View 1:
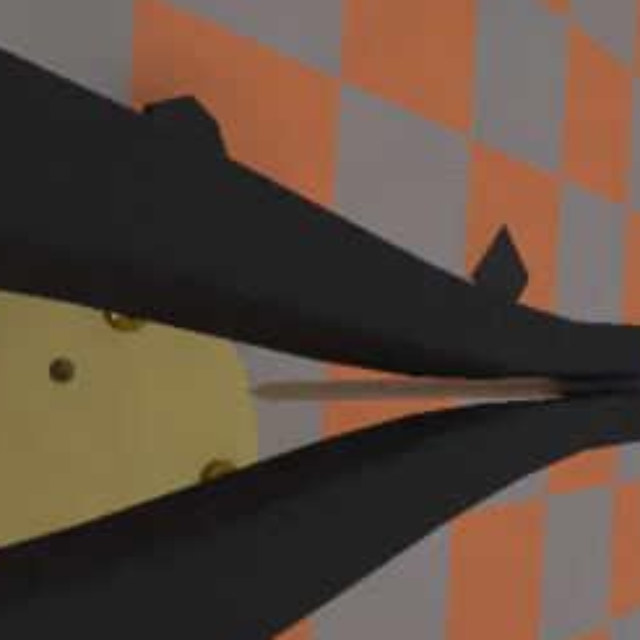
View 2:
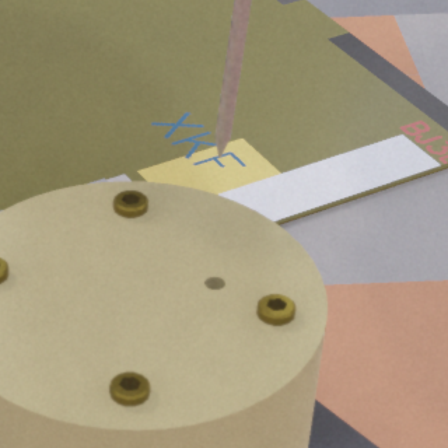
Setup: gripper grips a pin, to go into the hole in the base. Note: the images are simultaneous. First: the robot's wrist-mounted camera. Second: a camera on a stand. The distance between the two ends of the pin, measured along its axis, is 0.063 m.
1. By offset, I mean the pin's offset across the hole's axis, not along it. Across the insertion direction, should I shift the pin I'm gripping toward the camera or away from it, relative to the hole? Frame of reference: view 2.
I should shift it away from the camera.
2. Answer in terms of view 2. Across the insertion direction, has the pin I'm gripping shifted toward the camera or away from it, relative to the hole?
It has shifted toward the camera.
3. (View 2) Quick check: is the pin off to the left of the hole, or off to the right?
It's off to the left.
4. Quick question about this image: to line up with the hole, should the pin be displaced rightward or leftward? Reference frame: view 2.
It should be displaced rightward.
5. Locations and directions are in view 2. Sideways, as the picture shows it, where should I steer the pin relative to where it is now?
Further right
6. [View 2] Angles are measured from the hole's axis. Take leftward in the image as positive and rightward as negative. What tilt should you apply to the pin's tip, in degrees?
-3°
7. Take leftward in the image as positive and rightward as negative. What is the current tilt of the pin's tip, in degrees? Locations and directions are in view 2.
3°
